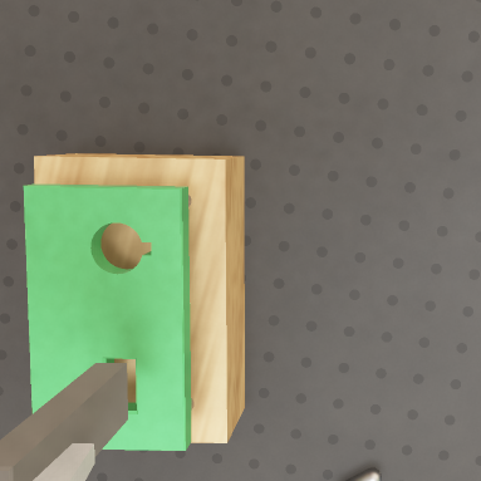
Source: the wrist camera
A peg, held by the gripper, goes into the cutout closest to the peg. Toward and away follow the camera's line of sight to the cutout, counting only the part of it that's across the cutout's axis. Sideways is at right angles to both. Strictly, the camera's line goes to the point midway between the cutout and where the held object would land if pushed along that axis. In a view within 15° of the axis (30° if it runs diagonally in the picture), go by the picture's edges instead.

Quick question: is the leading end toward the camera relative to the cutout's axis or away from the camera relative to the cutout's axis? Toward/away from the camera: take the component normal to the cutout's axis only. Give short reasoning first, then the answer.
Leading end at [113, 390], cutout at [120, 386]
Gap along the axis ≈ 15.6 mm
Pushed straight in, it lands at [144, 360]
Its miss has a component of 35.1 px toward the camera
Scale that way ≈ 3.46 px/mm
Offset = 35.1 / 3.46 = 10.1 mm
=> Toward
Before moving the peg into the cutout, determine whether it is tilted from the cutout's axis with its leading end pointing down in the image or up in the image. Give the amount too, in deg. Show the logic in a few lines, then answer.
Leading end at [113, 390]
20 mm back along its center line: [59, 442]
If it were straight, that would be at [59, 442]
The difference has a component of 0.1 px down in the image
At about 4.91 px/mm, that's 0.1 / 4.91 = 0.0 mm
Its rear end leans asin(0.0 / 20) = 0° that way
=> 0°
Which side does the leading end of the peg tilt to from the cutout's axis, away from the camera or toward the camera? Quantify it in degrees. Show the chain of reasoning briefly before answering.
If it were straight, the peg would be seen about 39° from end-on
It's seen about 39° from end-on
Its rear end leans 39 - 39 = 0°
=> 0°
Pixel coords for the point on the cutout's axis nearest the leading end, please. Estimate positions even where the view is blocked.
[86, 419]
